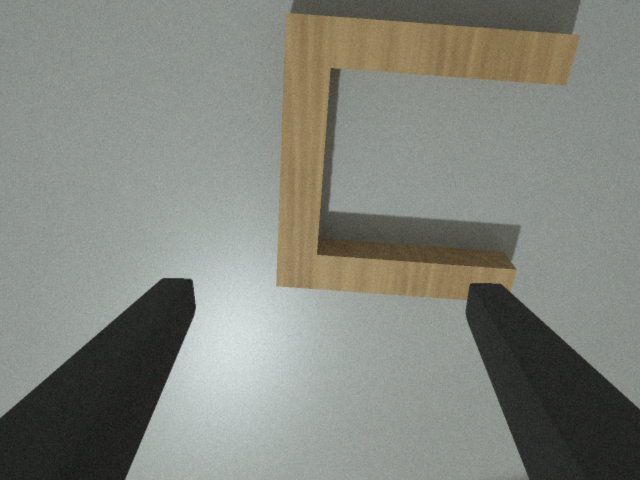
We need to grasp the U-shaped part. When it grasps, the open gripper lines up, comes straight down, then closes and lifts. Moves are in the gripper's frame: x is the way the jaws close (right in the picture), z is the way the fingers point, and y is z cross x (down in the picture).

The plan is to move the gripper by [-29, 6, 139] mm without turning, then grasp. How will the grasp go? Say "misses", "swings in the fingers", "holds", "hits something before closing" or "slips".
holds

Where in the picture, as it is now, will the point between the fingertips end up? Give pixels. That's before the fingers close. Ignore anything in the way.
[272, 155]
